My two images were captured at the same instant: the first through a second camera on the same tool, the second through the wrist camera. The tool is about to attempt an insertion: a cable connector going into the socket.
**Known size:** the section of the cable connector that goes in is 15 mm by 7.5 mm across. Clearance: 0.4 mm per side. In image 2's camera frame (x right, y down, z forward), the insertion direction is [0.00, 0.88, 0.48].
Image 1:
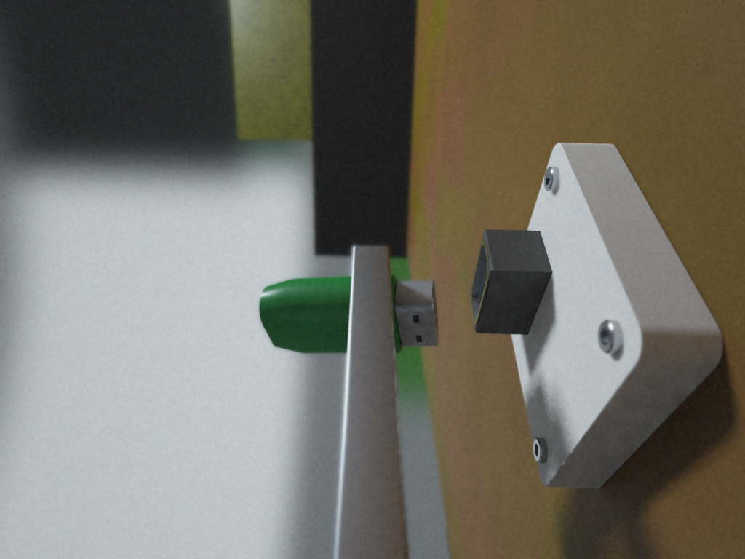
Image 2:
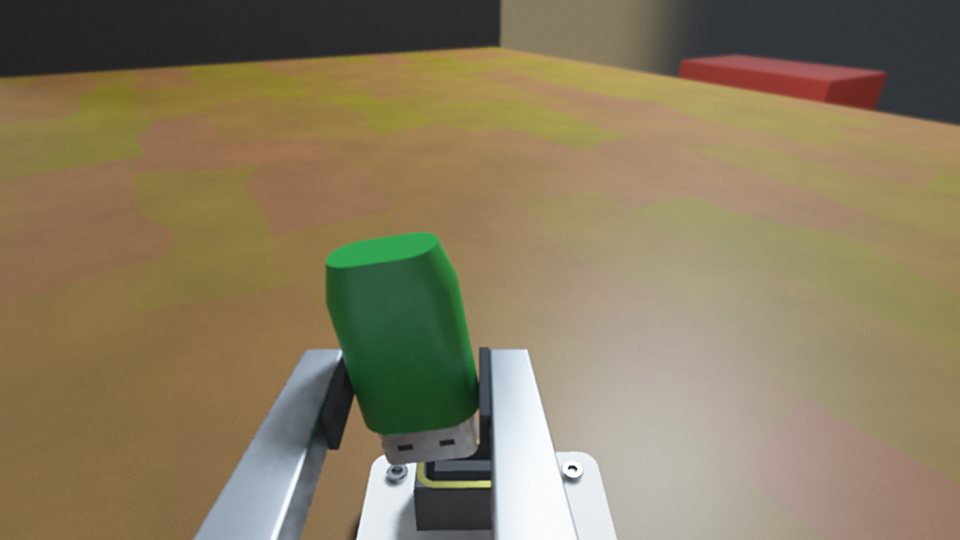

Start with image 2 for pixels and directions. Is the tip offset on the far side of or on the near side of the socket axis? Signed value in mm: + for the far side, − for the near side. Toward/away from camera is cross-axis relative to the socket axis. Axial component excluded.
-3.4
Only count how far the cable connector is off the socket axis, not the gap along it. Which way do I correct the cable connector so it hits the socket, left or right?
right
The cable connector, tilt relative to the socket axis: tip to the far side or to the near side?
Near side
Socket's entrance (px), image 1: (479, 282)
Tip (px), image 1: (436, 314)
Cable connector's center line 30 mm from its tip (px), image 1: (296, 316)
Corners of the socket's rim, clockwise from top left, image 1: (483, 239), (488, 270), (475, 323), (471, 293)
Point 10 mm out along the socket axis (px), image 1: (429, 281)
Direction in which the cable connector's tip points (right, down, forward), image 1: [0.98, -0.03, -0.19]
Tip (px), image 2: (432, 445)
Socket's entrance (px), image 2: (468, 462)
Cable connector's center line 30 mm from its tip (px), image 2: (391, 283)
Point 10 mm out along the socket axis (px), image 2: (467, 420)
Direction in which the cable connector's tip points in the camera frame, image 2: [0.16, 0.90, 0.42]
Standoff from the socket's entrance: 8.3 mm
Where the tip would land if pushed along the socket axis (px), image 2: (435, 480)
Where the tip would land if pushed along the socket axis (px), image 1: (476, 315)
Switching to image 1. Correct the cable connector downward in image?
No
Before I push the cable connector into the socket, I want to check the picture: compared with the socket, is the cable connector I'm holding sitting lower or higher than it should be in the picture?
lower
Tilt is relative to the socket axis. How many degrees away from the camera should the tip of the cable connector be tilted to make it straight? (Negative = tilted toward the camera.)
9°
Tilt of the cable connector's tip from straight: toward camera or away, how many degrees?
Toward, 9°
